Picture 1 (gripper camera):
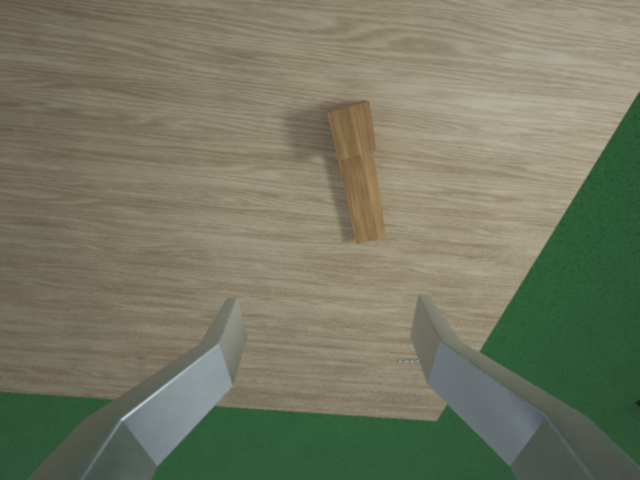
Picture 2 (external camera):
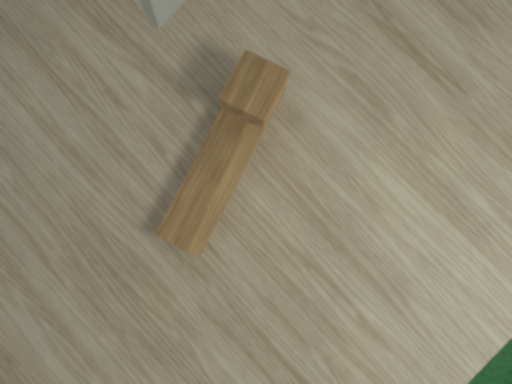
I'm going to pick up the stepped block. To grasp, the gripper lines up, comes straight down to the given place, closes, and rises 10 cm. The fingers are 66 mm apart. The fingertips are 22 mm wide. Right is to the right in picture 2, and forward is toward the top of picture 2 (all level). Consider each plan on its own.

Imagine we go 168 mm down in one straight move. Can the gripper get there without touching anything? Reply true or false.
true

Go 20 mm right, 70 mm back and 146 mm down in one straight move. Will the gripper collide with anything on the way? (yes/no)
no
